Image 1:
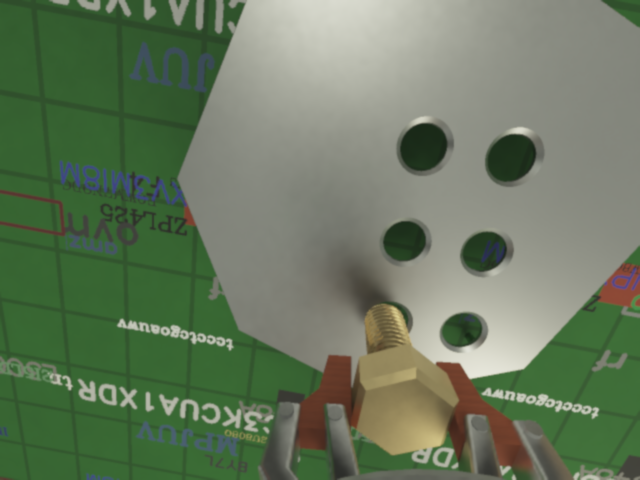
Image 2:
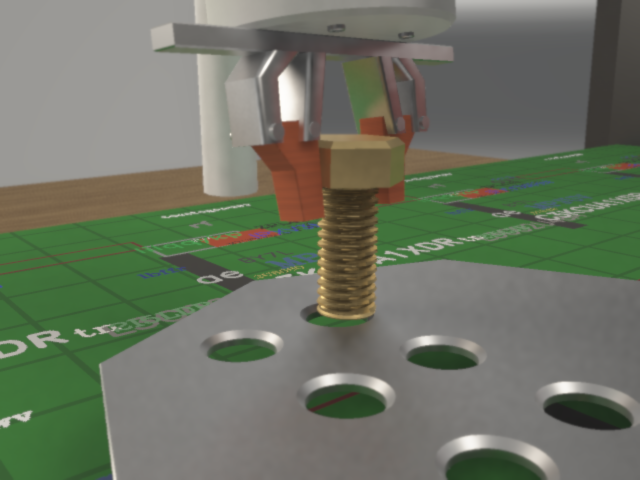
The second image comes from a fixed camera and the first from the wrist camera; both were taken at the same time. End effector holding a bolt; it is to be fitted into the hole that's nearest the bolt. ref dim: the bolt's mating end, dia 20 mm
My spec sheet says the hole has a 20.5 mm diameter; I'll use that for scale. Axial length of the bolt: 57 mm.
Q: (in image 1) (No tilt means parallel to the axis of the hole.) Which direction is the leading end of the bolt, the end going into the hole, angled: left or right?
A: right

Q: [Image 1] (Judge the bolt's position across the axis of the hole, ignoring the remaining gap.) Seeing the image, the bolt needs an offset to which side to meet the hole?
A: The right

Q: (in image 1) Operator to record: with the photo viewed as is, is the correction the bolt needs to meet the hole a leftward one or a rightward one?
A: Rightward

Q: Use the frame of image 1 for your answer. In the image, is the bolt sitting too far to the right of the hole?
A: No

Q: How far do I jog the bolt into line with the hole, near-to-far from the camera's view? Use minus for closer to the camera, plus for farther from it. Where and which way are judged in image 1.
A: +2.3 mm

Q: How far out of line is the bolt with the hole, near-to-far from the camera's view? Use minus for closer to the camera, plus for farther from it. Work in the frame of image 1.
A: -2.3 mm

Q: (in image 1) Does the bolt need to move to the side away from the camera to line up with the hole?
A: Yes
